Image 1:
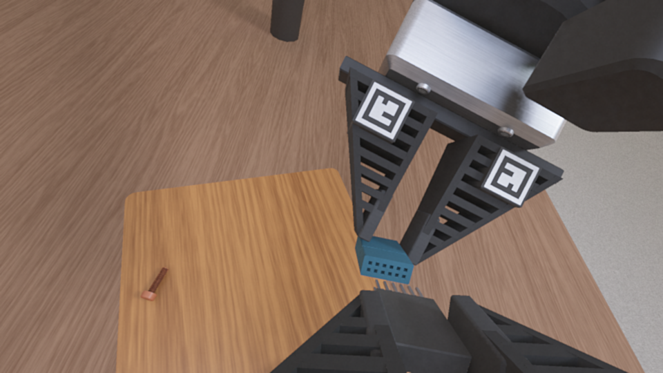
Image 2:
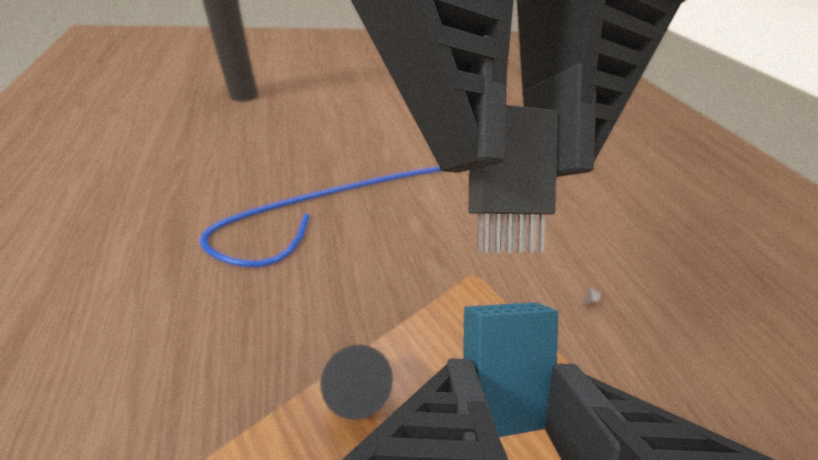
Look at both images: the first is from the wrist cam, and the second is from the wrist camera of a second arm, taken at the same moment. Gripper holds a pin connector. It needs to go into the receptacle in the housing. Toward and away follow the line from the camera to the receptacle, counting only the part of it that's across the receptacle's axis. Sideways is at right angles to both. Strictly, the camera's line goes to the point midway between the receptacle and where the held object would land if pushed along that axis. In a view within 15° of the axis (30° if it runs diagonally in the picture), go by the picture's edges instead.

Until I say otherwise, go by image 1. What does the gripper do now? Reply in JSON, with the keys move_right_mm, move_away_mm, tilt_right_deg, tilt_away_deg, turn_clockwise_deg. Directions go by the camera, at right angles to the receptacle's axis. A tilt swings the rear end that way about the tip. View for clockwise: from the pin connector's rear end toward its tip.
{"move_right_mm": -0.1, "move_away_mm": -0.2, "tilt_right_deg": 0, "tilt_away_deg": 0, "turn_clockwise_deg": 0}
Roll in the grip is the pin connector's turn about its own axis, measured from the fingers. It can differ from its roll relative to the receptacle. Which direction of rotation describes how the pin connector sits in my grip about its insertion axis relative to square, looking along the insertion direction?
Clockwise
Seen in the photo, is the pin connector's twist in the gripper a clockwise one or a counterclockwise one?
It's a clockwise twist.
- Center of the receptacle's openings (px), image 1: (387, 270)
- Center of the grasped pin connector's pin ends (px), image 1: (395, 288)
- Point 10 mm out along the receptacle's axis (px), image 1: (393, 284)
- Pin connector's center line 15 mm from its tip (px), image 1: (409, 320)
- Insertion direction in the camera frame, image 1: [0.00, -0.15, 0.99]
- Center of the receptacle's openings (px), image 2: (510, 308)
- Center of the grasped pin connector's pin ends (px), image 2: (510, 251)
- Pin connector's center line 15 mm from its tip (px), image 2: (512, 178)
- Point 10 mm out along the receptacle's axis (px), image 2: (511, 260)
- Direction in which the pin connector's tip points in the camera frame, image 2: [-0.01, 1.00, 0.03]
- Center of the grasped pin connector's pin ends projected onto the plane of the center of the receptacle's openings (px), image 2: (509, 308)
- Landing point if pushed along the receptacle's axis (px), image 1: (387, 270)
